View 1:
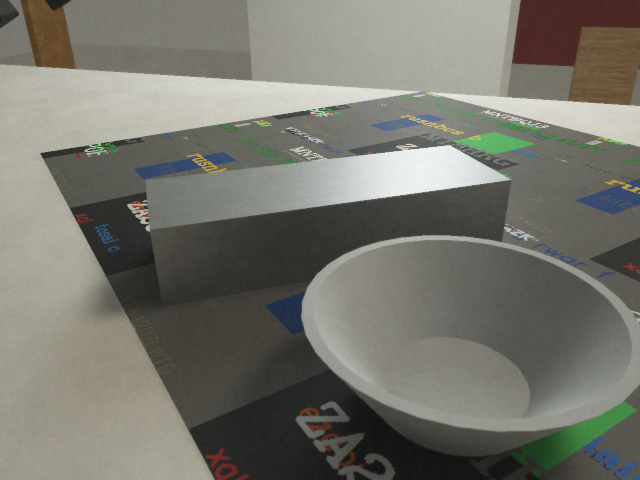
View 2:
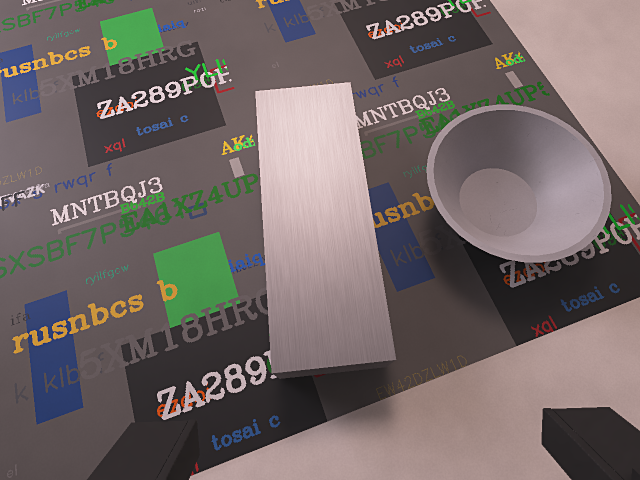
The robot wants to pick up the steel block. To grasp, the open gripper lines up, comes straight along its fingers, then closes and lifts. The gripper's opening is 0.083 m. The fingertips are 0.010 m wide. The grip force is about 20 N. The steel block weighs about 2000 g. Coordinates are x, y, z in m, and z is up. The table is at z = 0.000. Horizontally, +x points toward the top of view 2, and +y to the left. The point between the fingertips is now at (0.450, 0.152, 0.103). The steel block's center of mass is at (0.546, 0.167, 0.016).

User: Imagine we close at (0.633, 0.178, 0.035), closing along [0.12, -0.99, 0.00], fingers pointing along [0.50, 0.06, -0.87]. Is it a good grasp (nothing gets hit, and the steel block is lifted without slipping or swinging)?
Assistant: No.

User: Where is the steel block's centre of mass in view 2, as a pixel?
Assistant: (317, 221)
